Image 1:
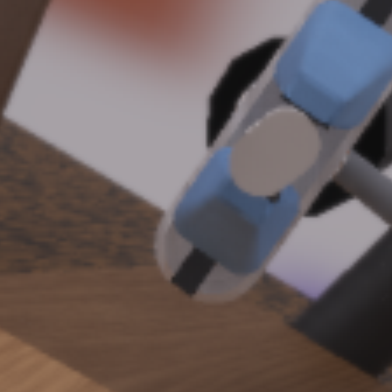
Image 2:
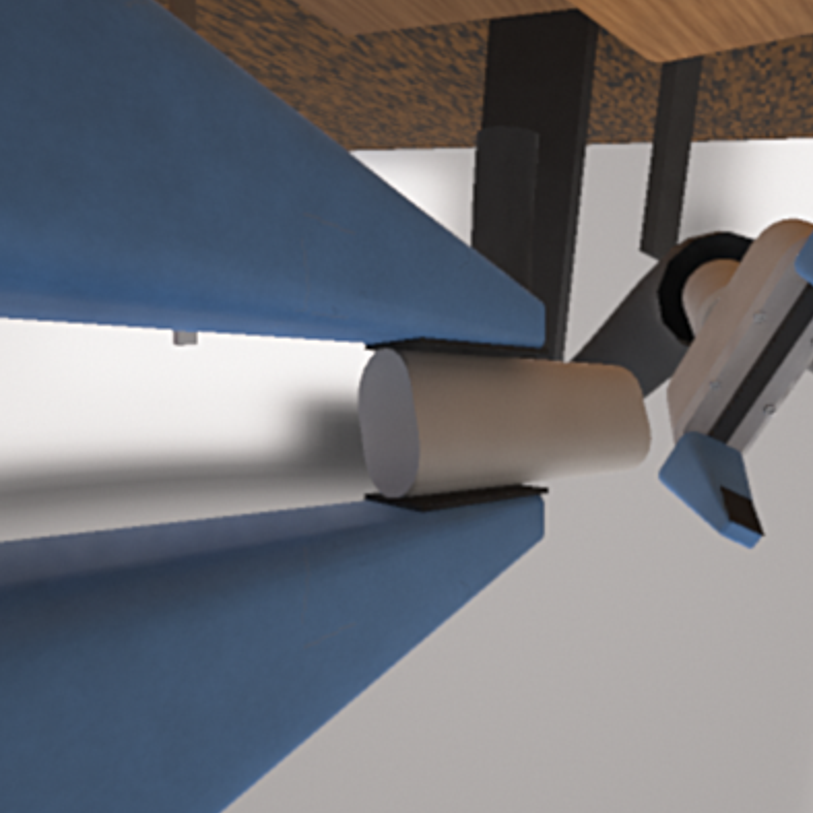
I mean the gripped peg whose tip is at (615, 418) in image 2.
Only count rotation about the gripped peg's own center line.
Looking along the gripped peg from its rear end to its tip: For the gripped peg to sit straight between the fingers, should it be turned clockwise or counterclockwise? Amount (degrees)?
Clockwise, 16°

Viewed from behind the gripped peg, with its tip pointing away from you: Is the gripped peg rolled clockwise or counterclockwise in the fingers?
Counterclockwise
